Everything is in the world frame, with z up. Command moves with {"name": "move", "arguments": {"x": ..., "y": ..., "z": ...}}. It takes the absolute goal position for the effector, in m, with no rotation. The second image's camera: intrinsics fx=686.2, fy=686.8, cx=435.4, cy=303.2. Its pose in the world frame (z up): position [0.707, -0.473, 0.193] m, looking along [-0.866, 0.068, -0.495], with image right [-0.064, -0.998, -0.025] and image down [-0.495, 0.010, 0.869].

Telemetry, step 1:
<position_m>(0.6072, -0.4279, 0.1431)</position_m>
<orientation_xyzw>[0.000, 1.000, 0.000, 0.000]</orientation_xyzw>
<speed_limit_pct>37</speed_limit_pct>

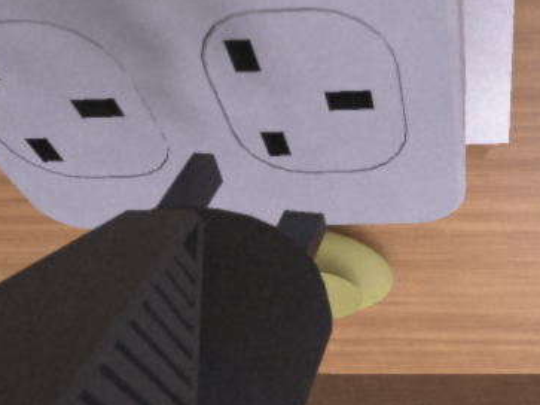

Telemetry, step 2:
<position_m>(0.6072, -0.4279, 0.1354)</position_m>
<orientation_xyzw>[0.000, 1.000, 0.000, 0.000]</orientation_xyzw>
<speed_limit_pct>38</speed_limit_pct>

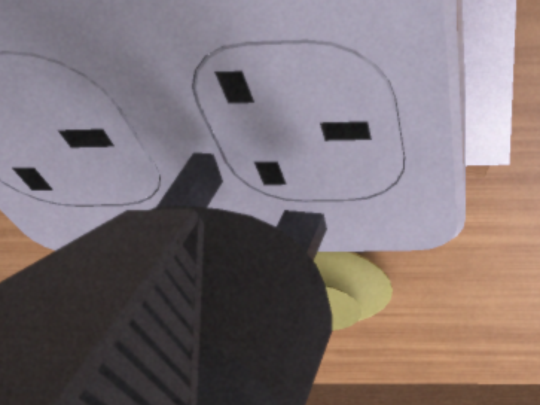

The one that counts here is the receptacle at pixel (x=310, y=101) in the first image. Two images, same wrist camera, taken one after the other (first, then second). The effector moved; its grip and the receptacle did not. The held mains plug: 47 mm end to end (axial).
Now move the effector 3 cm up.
{"name": "move", "arguments": {"x": 0.6072, "y": -0.4279, "z": 0.1654}}
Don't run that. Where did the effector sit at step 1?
(0.6072, -0.4279, 0.1431)
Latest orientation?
[0.000, 1.000, 0.000, 0.000]
